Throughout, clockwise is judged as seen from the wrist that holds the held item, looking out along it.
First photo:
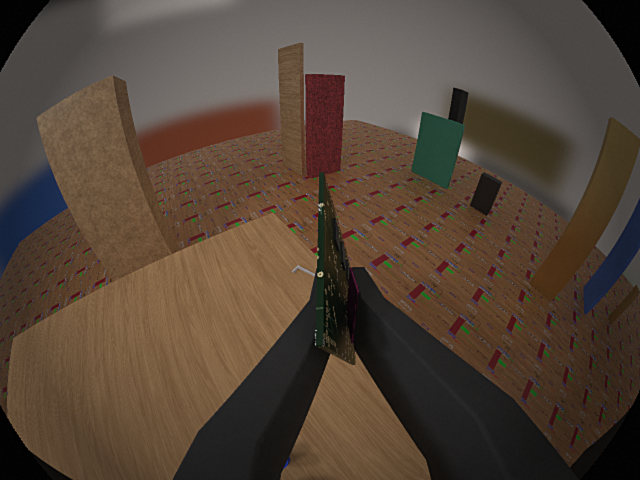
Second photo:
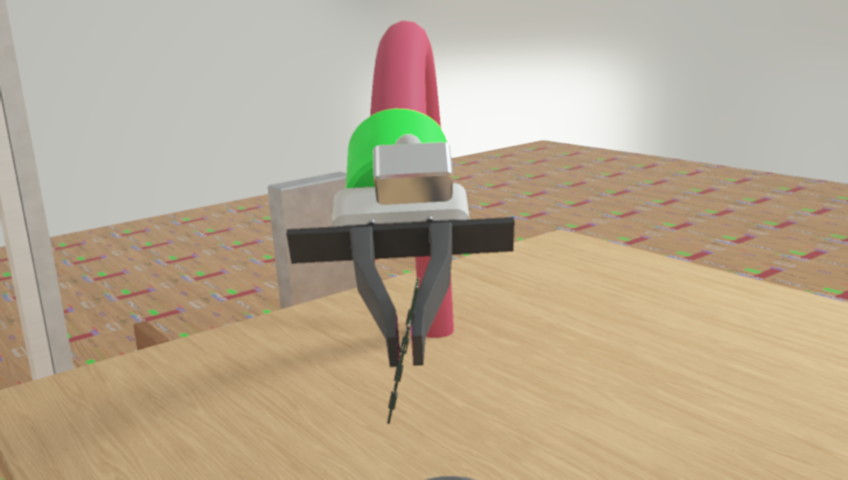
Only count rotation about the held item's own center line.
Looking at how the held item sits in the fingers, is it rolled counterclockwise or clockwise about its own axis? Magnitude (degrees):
counterclockwise, 15°
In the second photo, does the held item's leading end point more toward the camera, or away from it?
toward
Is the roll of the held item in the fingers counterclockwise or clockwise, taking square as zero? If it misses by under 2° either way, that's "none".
counterclockwise
